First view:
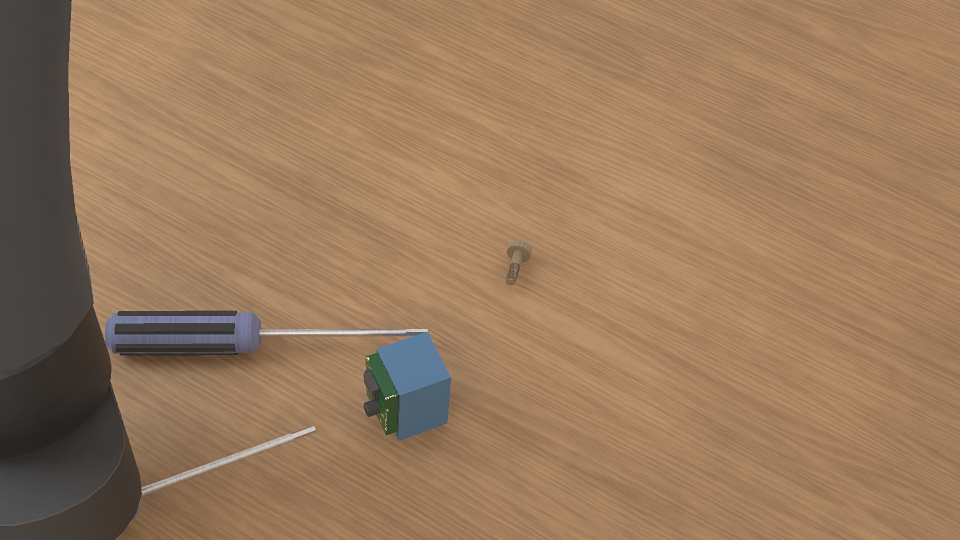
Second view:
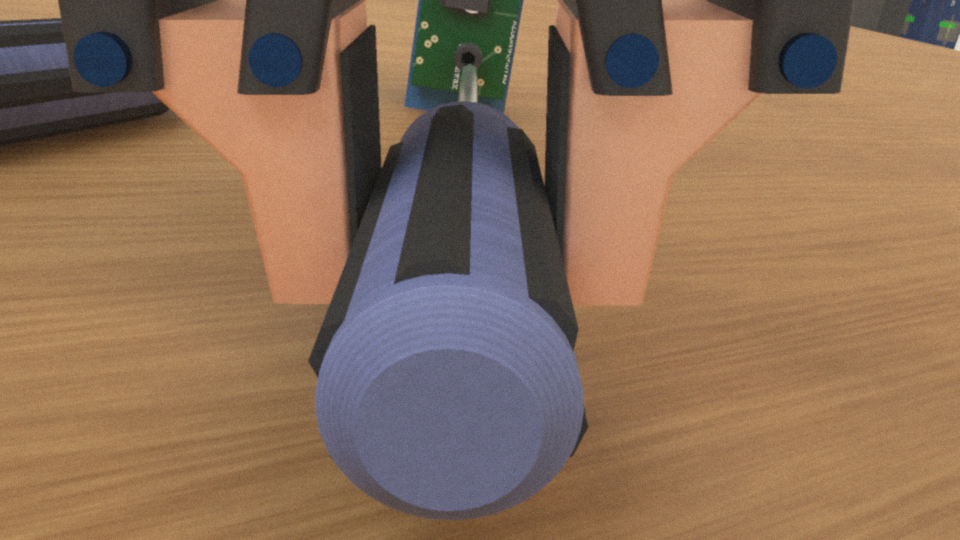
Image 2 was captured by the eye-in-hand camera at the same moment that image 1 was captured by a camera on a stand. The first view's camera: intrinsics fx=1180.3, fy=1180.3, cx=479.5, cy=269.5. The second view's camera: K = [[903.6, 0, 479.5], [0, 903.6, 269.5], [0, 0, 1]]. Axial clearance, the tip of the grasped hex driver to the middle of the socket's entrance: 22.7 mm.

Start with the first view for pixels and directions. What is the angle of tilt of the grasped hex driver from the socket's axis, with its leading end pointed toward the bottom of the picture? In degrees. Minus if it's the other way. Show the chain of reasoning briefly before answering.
Leading end at (315, 428)
50 mm back along its center line: (197, 471)
If it were straight, that would be at (197, 470)
The difference has a component of 0.8 px toward the bottom of the picture
At about 2.49 px/mm, that's 0.8 / 2.49 = 0.3 mm
Its back end leans asin(0.3 / 50) = 0° that way
Answer: 0

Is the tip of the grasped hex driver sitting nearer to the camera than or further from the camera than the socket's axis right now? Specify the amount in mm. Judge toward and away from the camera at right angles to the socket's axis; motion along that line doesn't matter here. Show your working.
Leading end at (315, 428), socket at (365, 410)
Gap along the axis ≈ 22.7 mm
Pushed straight in, it lands at (366, 410)
Its miss has a component of 0.5 px nearer to the camera
Scale that way ≈ 0.43 px/mm
Offset = 0.5 / 0.43 = 1.2 mm
Answer: Nearer, 1.2 mm

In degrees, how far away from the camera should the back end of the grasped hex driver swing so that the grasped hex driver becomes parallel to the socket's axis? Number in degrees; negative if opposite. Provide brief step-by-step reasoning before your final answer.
If it were straight, the grasped hex driver would be seen about 82° from end-on
It's seen about 82° from end-on
Its back end leans 82 - 82 = 0°
Answer: 0

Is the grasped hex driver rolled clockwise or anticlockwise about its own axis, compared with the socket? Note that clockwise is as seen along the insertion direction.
Anticlockwise
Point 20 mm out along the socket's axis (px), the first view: (321, 426)
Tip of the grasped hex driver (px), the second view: (469, 71)
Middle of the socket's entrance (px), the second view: (468, 59)
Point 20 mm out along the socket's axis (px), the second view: (466, 73)
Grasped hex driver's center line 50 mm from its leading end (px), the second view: (466, 123)
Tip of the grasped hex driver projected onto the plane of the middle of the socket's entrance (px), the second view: (471, 55)
